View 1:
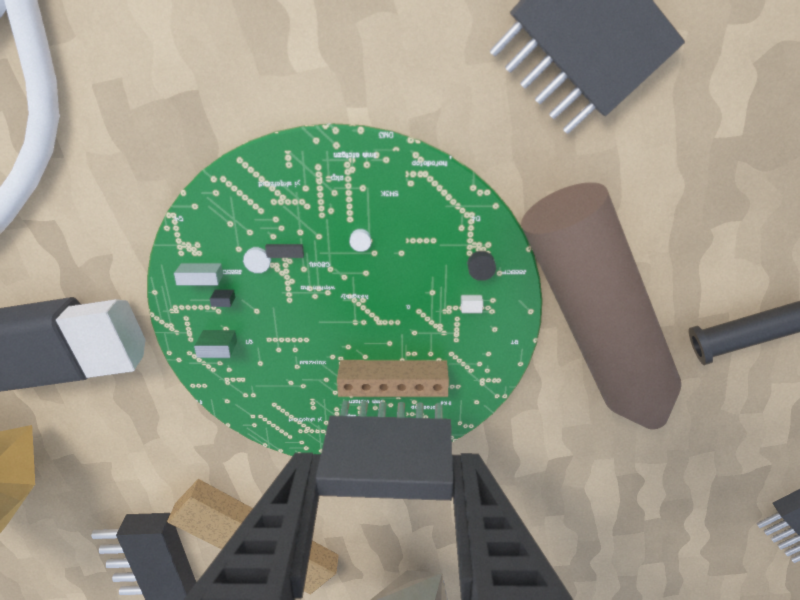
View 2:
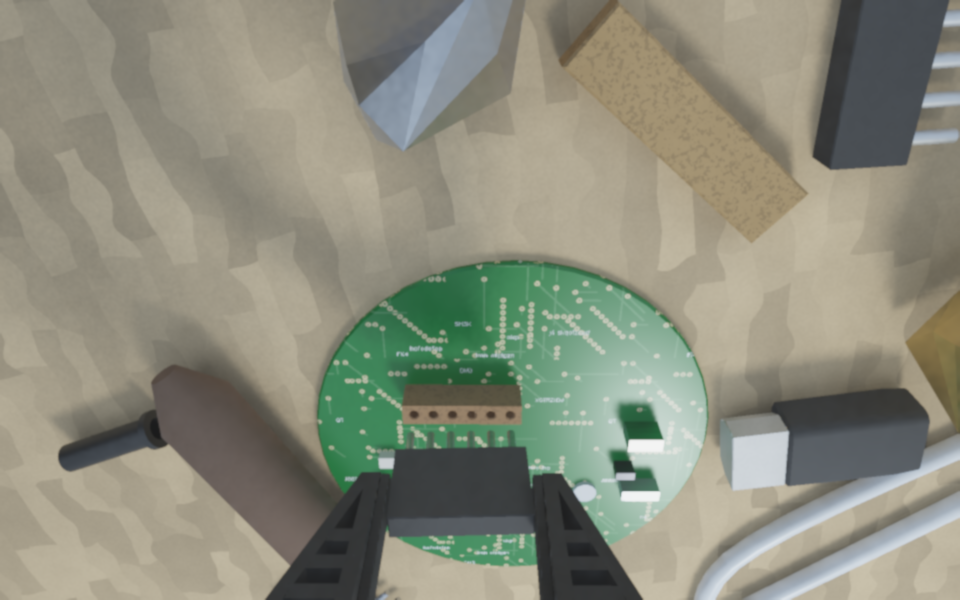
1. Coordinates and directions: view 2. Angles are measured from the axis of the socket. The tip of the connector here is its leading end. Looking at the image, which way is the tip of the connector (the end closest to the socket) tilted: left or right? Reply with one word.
left
